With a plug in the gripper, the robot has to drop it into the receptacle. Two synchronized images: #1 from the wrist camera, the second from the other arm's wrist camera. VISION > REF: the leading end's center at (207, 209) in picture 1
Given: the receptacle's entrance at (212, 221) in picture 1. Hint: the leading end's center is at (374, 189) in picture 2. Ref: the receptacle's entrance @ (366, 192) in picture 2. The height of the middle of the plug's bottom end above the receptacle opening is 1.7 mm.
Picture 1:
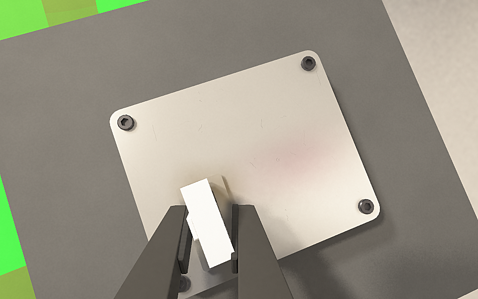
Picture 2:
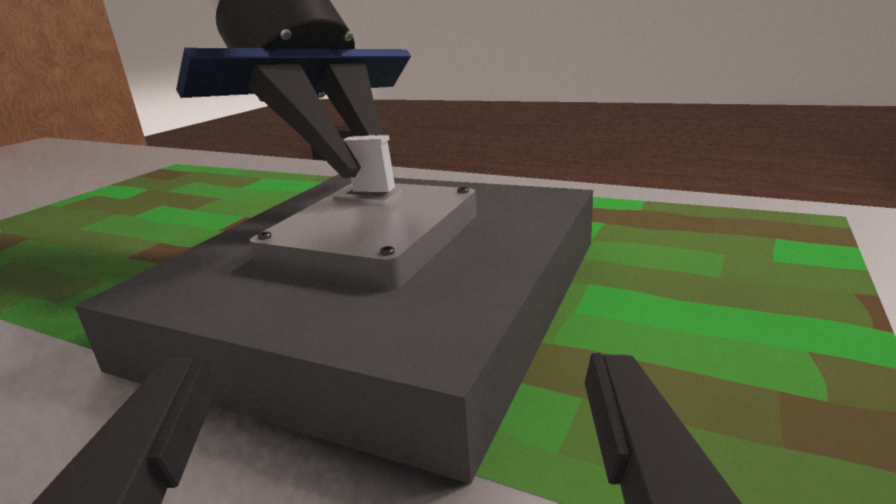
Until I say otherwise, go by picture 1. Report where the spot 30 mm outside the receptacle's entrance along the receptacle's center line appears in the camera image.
(213, 236)
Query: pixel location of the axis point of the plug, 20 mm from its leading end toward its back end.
(208, 219)
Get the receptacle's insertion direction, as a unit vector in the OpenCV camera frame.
[-0.10, 0.13, 0.99]
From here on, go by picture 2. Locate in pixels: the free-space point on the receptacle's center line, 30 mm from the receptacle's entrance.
(358, 130)
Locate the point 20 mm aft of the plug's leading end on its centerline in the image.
(366, 148)
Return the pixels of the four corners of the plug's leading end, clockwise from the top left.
(352, 191), (360, 187), (395, 187), (388, 192)
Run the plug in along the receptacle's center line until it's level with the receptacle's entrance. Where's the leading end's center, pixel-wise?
(374, 193)
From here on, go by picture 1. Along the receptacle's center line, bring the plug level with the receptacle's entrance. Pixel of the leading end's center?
(208, 209)
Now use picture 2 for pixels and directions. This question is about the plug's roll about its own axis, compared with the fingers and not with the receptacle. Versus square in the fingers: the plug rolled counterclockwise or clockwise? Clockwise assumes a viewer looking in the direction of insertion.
Counterclockwise
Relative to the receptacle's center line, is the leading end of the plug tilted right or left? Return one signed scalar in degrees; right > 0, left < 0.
+2
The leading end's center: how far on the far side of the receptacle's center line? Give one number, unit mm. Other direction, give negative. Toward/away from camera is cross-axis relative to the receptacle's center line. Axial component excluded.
-2.4
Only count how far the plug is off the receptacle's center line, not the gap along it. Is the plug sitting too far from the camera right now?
No
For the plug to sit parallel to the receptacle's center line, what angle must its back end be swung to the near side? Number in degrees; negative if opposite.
+2
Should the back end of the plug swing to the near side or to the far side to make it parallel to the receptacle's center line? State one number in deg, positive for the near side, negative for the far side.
+2
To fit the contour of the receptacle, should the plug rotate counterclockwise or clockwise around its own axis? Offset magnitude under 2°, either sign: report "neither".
neither
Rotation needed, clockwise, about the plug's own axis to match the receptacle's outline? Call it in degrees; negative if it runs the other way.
+1
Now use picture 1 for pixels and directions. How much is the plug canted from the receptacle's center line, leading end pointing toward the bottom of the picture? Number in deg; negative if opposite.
-3
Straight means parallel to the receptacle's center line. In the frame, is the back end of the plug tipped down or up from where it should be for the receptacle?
down
